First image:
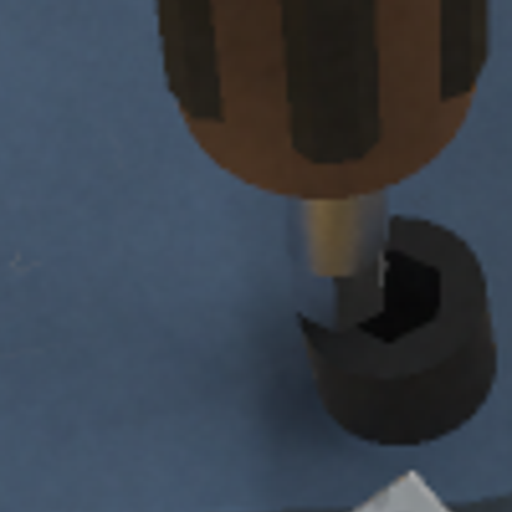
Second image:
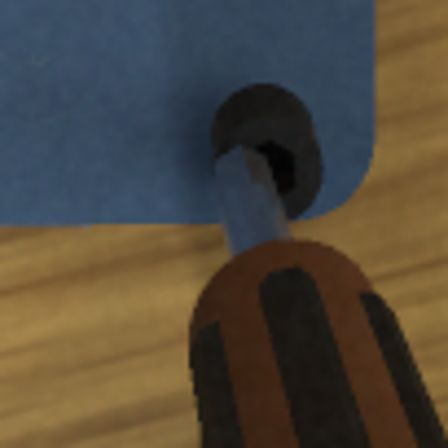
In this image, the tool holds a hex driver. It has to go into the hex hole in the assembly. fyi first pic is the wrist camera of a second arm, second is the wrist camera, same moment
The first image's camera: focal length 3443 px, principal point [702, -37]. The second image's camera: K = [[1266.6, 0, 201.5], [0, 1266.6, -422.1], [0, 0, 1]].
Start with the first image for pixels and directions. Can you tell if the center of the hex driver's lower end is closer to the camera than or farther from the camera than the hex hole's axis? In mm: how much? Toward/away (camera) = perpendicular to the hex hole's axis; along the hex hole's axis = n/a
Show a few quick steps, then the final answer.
The first image: tip at [339, 291], hex hole at [391, 295]
The second image: tip at [239, 171], hex hole at [269, 171]
Let g be the gap along the axis, d the offset away from the first image's camera, and s the offset to the right in the first image
s ≈ -4.0 mm
In the first image it looks 1.2 mm out along the axis: 0.54 g + 0.84 d + 0.01 s = 1.2
In the second image it looks -0.6 mm out along the axis: 0.45 g - 0.89 d - 0.04 s = -0.6
Solving: g = 0.5 mm, d = 1.1 mm
Final answer: farther, 1.1 mm
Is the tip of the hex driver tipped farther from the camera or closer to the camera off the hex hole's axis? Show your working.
If it were straight, the hex driver would be seen about 33° from end-on
It's seen about 29° from end-on
Its rear end leans 33 - 29 = 4° closer to the camera, so its tip points farther from the camera
Final answer: farther
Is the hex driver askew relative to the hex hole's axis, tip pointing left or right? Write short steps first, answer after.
Tip at [339, 291]
30 mm back along its center line: [327, 97]
If it were straight, that would be at [291, 79]
The difference has a component of 31.3 px right
At about 13.47 px/mm, that's 31.3 / 13.47 = 2.3 mm
Its rear end leans asin(2.3 / 30) = 4° that way, so its tip points left
Final answer: left
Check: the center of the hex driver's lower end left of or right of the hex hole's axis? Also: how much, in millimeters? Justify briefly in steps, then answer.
Tip at [339, 291], hex hole at [391, 295]
Gap along the axis ≈ 0.5 mm
Pushed straight in, it lands at [340, 294]
Its miss has a component of 49.6 px left
Scale that way ≈ 12.29 px/mm
Offset = 49.6 / 12.29 = 4.0 mm
Final answer: left, 4.0 mm
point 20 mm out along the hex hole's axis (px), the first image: [363, 159]
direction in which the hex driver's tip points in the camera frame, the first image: [-0.06, 0.56, 0.83]
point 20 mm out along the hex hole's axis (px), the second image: [282, 249]
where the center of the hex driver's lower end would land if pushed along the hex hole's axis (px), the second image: [239, 169]
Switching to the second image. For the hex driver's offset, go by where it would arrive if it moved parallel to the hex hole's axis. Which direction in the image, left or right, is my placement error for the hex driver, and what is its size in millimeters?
Left, 4.1 mm
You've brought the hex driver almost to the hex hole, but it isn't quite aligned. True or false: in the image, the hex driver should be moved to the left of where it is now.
False
